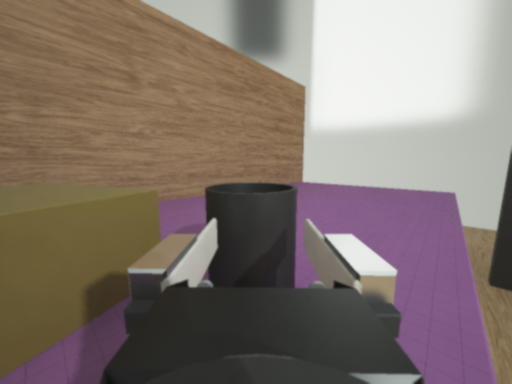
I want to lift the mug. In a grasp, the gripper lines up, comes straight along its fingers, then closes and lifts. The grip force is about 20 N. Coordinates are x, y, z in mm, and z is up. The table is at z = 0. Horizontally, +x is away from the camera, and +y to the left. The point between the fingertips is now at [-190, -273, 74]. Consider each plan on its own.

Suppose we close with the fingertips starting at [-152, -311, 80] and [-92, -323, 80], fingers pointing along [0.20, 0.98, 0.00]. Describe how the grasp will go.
The fingers miss it, and close on air.

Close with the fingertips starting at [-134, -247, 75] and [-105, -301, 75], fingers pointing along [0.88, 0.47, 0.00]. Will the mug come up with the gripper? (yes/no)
no

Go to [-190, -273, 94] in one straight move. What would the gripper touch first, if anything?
Nothing
